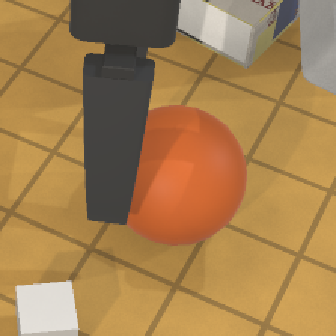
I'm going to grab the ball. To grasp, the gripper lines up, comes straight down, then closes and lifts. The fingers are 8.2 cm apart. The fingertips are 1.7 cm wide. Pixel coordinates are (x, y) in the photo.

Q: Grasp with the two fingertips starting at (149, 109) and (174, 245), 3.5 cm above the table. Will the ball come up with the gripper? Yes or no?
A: Yes
